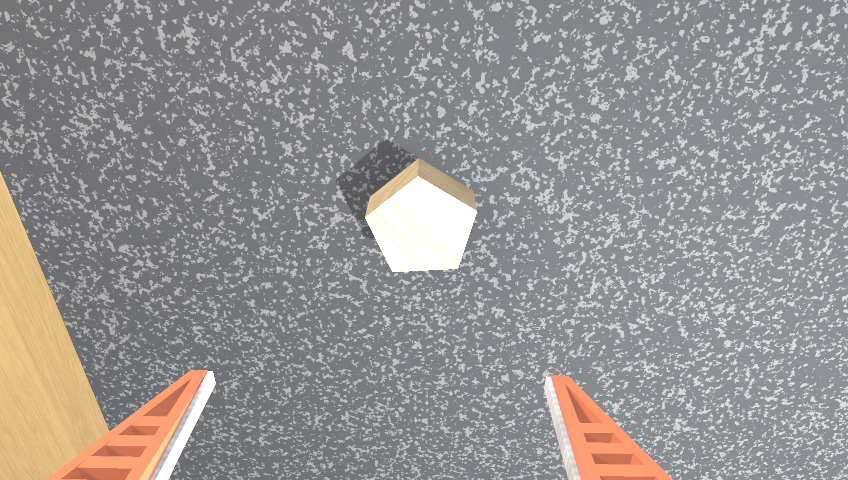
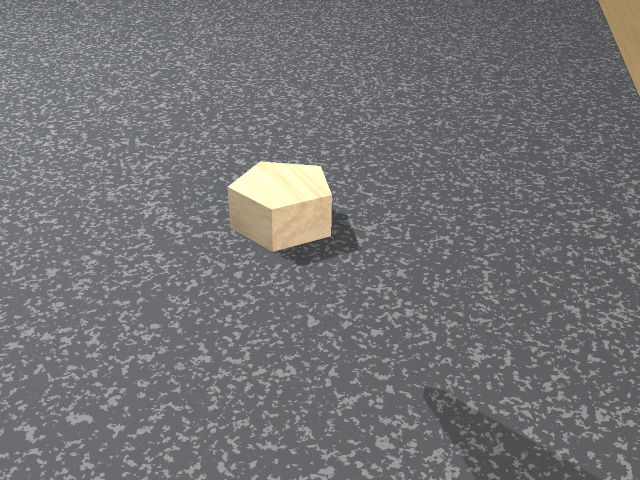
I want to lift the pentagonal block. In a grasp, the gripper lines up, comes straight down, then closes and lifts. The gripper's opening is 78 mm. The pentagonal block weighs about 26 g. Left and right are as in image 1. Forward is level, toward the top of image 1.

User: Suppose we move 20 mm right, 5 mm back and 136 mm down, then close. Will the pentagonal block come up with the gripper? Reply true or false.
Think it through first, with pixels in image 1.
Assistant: Open fingertips: [363, 178] and [528, 180]
Their height above the table: 14 mm
Way in: clear.
The fingers overlap it by 10 mm from their tips.
They meet a corner or a slope.
That's too steep for friction to hold.
Answer: false

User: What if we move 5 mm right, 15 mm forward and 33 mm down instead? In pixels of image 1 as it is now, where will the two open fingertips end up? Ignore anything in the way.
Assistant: [264, 252] and [543, 256]

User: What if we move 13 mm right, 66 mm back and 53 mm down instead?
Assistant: [331, 407] and [532, 410]

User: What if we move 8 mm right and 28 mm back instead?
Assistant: [265, 456] and [563, 461]
